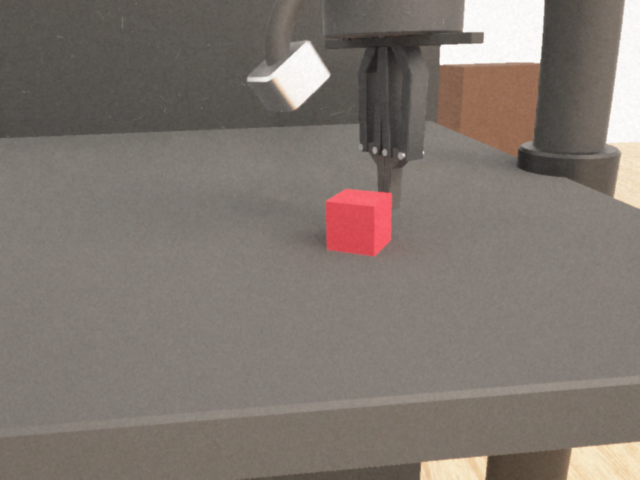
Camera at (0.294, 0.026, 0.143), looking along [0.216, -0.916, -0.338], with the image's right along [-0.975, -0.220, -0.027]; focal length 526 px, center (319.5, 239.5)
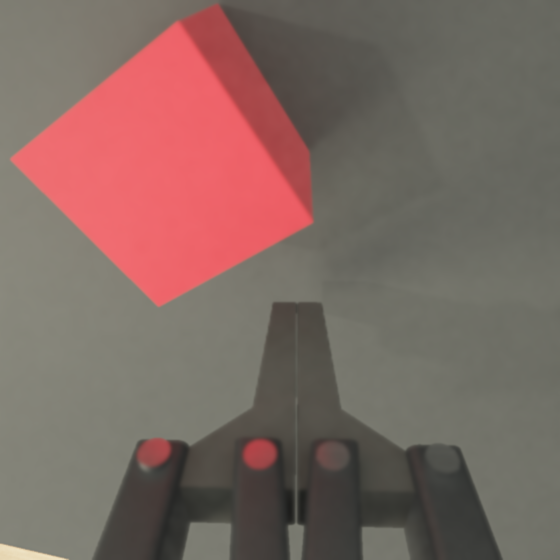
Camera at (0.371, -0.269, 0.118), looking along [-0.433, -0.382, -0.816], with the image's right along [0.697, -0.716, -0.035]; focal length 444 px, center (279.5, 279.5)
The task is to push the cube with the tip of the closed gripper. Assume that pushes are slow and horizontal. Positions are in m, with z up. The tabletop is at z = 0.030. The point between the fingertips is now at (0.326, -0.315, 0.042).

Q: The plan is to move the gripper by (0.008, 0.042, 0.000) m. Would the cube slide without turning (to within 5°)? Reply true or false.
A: false

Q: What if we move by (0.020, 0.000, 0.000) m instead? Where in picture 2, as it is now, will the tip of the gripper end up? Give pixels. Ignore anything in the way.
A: (369, 265)

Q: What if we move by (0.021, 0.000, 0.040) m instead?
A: (415, 438)
